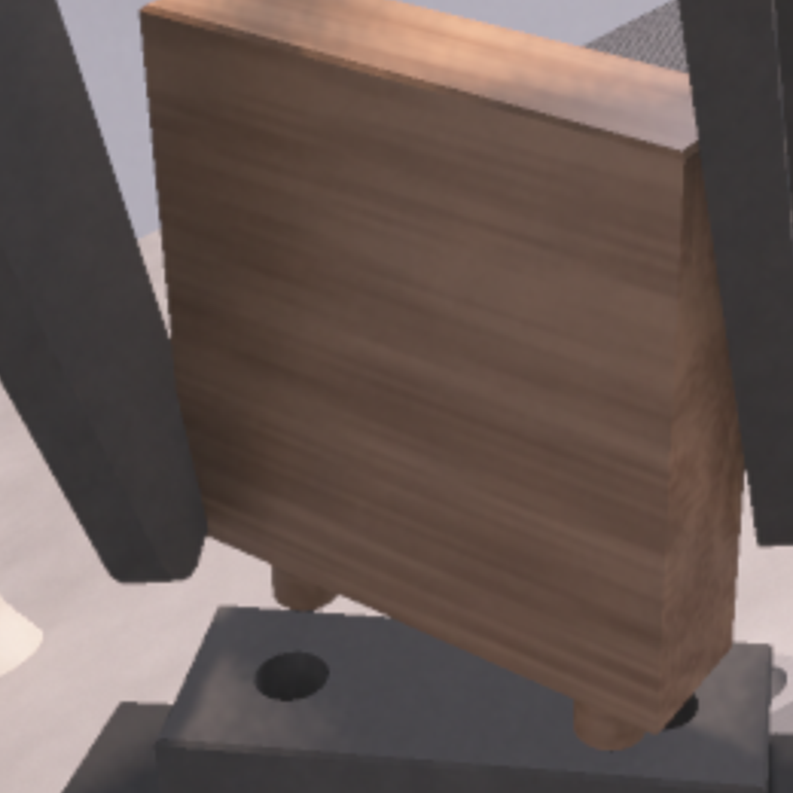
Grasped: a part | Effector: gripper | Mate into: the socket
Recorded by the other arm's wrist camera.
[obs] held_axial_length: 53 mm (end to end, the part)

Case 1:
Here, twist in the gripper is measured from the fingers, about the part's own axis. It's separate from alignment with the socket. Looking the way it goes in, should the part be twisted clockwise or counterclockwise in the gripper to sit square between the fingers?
It should be twisted counterclockwise in the gripper.
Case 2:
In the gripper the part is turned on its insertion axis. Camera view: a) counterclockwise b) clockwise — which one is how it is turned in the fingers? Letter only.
b
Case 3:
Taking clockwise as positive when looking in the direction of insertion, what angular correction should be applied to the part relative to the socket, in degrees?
-25°
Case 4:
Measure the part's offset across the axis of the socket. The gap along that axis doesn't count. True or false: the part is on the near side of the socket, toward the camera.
False
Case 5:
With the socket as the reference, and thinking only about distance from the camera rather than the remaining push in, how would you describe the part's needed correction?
Closer to the camera
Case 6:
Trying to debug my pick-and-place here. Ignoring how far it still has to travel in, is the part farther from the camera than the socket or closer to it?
Farther
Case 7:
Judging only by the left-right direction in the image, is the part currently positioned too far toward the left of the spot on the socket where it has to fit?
Yes
